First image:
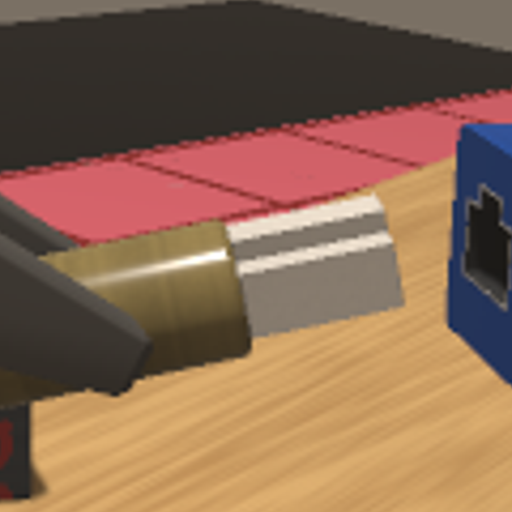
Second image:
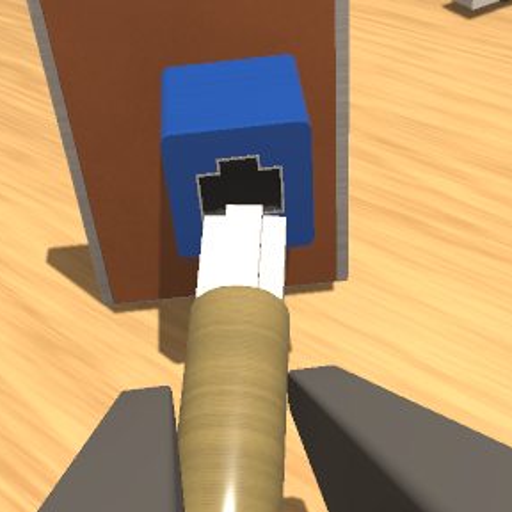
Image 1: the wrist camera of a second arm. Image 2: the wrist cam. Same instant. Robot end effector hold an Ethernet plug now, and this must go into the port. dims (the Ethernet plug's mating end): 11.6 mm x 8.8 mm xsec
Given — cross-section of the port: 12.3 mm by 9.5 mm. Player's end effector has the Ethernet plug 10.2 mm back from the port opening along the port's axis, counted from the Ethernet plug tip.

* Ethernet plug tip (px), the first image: x=389, y=255
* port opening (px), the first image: x=487, y=253
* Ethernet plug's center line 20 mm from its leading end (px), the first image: x=187, y=297
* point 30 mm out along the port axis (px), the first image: x=188, y=260
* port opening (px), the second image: x=241, y=193
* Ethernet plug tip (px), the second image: x=246, y=230
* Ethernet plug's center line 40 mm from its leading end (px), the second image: x=228, y=478
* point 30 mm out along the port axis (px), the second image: x=254, y=318
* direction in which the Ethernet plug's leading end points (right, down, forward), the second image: [0.06, -0.87, 0.49]
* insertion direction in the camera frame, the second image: [-0.06, -0.72, 0.69]
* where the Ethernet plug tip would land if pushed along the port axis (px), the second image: x=242, y=193
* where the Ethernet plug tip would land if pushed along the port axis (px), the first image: x=488, y=252

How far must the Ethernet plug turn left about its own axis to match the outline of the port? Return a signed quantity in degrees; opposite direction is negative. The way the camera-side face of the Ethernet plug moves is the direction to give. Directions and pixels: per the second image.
2

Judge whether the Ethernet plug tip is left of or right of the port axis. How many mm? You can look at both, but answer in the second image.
0 mm

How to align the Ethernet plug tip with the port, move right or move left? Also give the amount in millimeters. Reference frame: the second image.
0 mm

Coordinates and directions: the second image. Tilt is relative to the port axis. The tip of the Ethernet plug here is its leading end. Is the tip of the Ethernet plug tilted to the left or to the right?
The tip is tilted to the right.

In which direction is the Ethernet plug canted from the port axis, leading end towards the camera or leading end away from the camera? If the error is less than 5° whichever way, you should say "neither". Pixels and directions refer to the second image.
towards
